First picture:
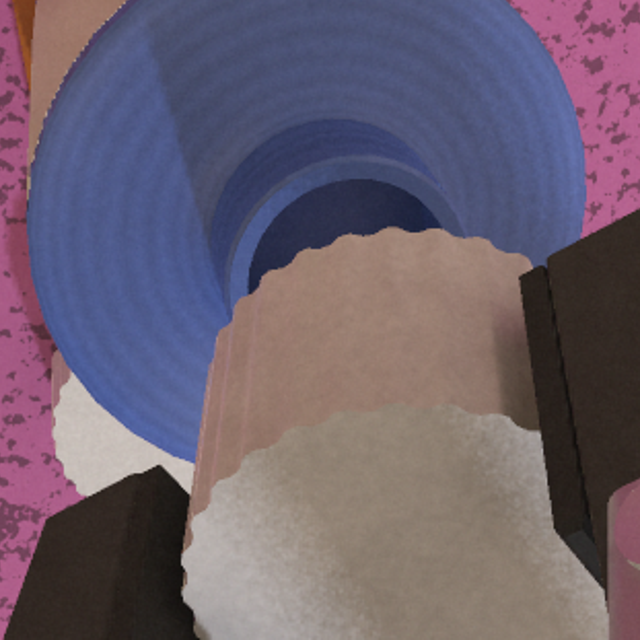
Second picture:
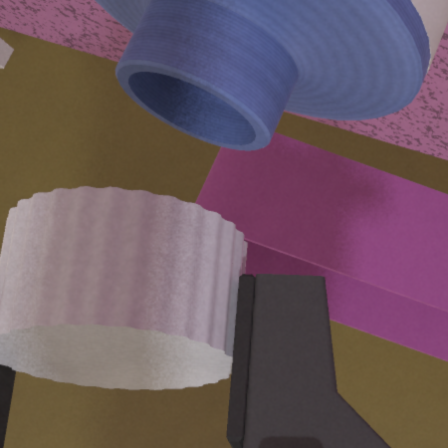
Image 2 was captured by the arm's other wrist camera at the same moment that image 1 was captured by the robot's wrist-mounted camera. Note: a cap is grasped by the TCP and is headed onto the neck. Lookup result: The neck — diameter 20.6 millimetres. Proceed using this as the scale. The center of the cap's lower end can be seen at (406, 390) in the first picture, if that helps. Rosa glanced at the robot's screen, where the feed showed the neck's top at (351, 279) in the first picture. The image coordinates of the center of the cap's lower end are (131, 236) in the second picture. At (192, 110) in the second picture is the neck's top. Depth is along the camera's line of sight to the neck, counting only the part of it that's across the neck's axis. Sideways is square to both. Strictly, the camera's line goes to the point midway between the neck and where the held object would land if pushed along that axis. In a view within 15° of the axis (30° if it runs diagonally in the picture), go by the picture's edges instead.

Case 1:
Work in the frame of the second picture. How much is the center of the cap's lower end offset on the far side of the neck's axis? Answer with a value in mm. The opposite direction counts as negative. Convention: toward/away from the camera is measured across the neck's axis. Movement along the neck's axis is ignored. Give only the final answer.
-0.3

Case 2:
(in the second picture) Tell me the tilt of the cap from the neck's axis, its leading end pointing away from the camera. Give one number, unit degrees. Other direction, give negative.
12

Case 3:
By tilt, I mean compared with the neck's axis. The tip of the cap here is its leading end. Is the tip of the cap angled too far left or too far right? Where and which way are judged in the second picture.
Too far left

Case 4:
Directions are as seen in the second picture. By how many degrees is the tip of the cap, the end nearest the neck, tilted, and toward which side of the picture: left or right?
16° to the left
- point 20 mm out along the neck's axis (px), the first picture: (410, 399)
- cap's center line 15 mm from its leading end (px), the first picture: (412, 573)
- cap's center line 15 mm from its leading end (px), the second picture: (116, 355)
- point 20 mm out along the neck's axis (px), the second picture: (126, 250)
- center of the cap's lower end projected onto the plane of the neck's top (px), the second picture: (192, 109)
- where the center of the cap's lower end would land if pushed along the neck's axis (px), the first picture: (353, 282)
